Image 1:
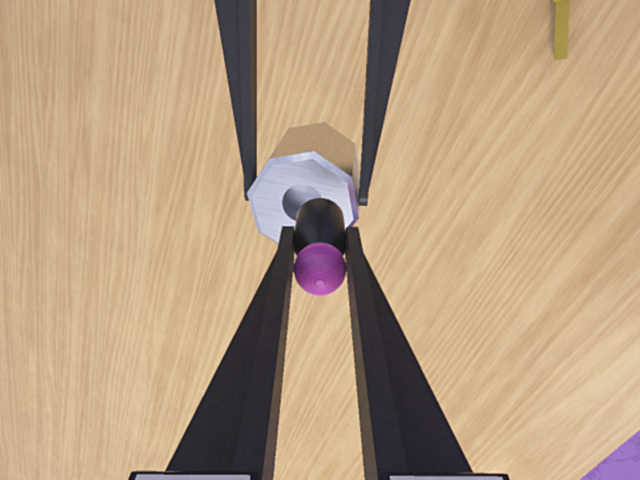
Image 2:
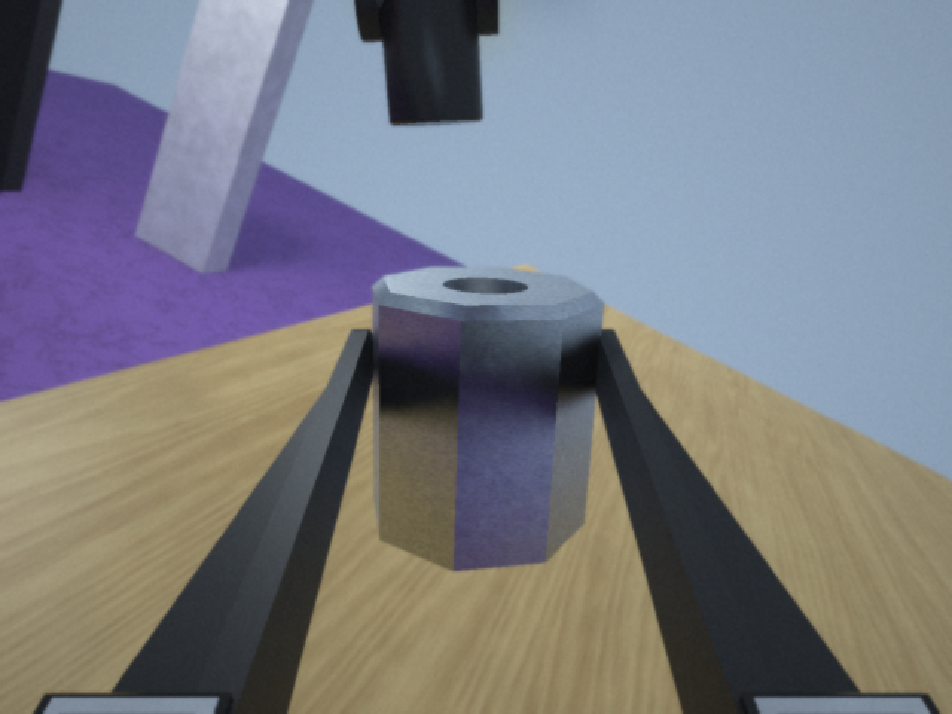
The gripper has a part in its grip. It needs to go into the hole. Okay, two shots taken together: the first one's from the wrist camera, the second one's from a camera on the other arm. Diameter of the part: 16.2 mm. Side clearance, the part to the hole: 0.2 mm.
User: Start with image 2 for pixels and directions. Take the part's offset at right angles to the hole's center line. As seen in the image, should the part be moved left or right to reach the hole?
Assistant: Right

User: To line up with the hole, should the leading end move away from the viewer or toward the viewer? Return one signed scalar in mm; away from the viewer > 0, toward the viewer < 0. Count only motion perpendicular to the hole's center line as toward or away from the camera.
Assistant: 7.2

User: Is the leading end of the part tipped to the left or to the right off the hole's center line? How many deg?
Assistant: 5 deg right

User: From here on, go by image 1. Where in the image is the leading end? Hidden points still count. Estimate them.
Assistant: [320, 219]

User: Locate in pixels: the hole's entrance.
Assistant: [302, 203]

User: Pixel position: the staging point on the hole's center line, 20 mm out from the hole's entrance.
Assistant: [295, 225]

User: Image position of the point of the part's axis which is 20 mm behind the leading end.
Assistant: [320, 248]

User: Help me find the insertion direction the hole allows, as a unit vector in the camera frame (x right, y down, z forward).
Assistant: [0.09, -0.46, 0.88]

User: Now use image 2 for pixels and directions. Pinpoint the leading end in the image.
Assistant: [436, 123]

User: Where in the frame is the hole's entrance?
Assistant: [485, 285]

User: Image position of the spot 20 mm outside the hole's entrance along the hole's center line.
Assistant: [489, 179]

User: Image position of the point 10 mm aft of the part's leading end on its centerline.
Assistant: [432, 61]

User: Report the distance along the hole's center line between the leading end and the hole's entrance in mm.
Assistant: 29.2 mm

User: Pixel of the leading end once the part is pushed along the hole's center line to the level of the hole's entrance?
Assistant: [433, 290]

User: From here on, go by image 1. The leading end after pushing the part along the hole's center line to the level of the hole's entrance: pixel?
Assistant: [327, 187]
